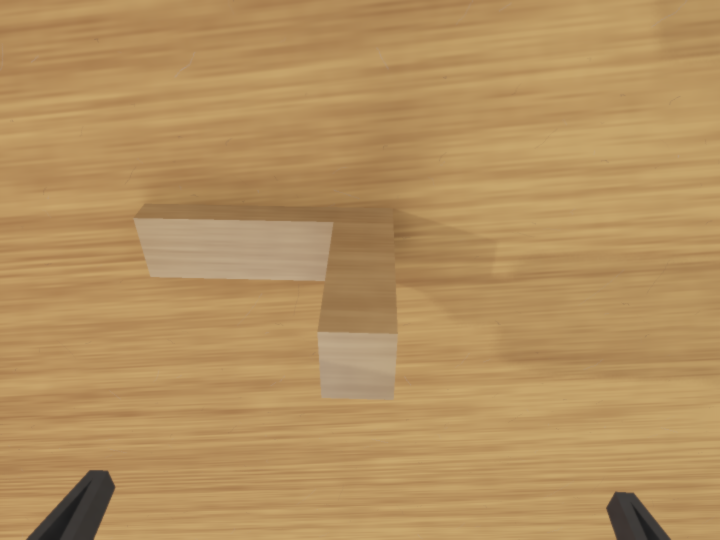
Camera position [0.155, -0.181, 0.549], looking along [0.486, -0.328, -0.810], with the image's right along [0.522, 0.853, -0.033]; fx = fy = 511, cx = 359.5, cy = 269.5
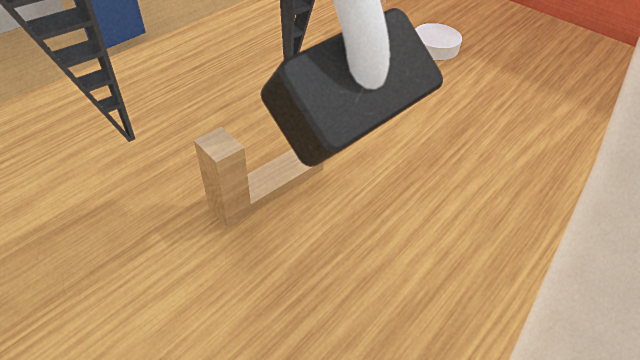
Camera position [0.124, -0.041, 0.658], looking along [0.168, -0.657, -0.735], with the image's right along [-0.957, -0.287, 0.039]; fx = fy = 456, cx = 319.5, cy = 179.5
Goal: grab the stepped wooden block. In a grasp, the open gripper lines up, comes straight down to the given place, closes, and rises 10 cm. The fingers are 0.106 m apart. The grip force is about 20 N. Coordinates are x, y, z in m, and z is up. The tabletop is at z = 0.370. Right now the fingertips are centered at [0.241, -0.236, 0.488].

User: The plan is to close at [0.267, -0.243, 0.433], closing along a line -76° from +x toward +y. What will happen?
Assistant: It slips out as the fingers close.
